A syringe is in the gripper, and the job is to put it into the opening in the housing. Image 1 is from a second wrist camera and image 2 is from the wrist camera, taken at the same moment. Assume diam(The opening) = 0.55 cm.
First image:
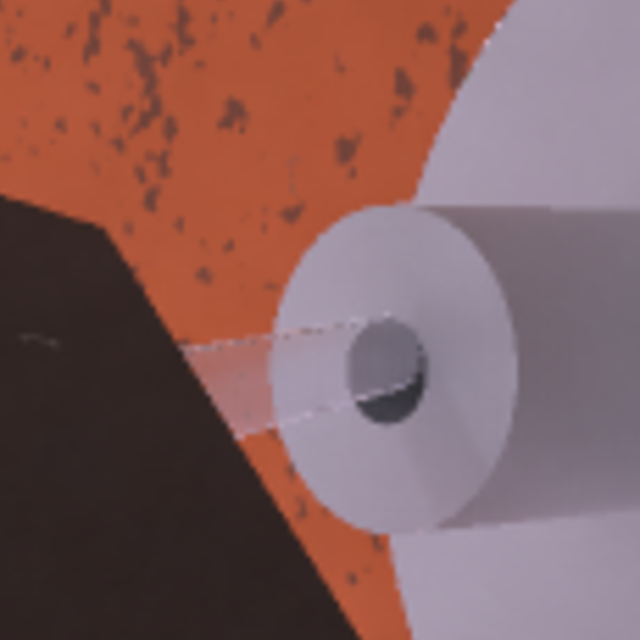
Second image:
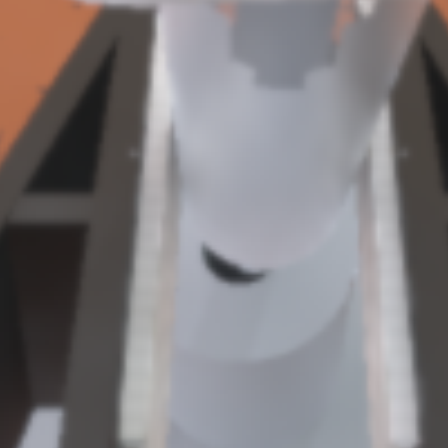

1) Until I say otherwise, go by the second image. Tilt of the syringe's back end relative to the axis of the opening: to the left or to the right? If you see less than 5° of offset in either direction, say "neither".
neither
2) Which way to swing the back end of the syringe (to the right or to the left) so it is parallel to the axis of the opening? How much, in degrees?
left, 1°
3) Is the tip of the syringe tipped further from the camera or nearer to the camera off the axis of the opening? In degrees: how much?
further, 11°
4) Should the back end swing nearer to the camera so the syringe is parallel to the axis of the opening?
no
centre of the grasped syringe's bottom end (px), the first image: [389, 353]
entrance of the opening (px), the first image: [385, 370]
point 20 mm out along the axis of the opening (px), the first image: [74, 384]
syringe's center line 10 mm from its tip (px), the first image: [268, 380]
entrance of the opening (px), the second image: [239, 249]
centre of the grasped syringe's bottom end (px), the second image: [256, 246]
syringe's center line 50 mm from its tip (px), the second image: [280, 56]
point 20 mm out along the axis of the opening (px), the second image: [234, 134]
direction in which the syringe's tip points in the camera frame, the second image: [-0.03, 0.20, 0.98]
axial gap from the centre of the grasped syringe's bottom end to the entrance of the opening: 0.0005 m
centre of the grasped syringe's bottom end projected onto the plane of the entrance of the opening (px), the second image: [256, 248]
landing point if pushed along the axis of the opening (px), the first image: [396, 352]
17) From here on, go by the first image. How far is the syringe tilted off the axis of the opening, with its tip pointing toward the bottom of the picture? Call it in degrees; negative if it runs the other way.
-6
